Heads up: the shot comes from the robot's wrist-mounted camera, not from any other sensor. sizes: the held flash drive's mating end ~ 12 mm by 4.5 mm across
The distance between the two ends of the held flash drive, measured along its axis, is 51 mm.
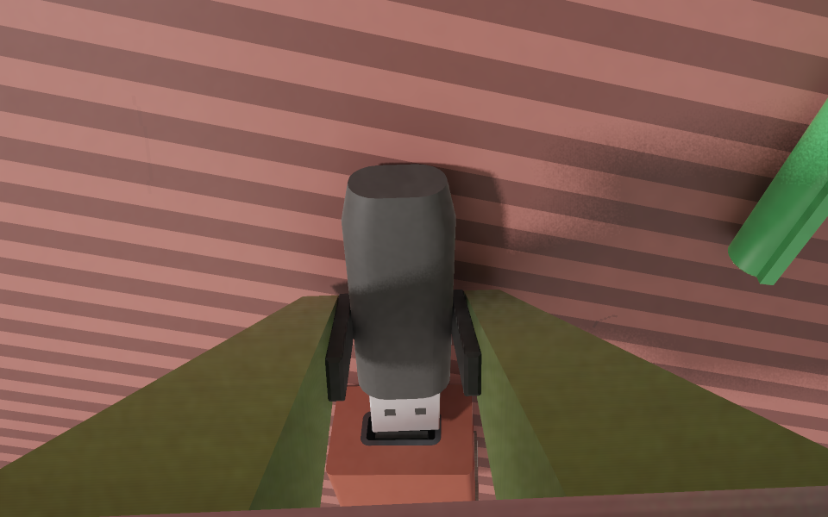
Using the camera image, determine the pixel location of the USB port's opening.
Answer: (401, 427)
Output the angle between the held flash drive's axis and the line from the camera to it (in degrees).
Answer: 36°
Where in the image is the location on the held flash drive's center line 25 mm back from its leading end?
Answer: (402, 324)
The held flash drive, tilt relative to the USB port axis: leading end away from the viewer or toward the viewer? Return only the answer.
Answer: toward
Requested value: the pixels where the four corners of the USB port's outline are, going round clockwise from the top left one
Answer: (368, 416), (435, 415), (435, 439), (366, 440)
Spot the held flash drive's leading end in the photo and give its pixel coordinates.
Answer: (405, 421)
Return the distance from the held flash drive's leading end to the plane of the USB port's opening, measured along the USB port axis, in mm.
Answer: 1.7 mm
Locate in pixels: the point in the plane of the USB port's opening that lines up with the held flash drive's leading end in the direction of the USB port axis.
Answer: (406, 425)
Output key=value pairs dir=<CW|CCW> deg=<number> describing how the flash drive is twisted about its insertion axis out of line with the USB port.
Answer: dir=CCW deg=5
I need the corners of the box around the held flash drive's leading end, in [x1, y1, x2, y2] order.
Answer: [372, 409, 439, 432]
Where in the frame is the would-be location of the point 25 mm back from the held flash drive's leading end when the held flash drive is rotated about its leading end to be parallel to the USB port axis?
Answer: (388, 334)
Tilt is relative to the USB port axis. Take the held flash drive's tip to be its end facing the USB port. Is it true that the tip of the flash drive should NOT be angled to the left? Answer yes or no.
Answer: yes
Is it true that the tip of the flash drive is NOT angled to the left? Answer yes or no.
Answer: no
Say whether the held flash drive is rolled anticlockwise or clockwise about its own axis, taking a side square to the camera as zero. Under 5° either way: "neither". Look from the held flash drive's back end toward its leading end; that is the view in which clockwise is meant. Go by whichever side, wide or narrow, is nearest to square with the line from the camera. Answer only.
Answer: neither
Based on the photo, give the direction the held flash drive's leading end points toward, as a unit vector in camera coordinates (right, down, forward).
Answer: [0.01, 0.77, 0.64]
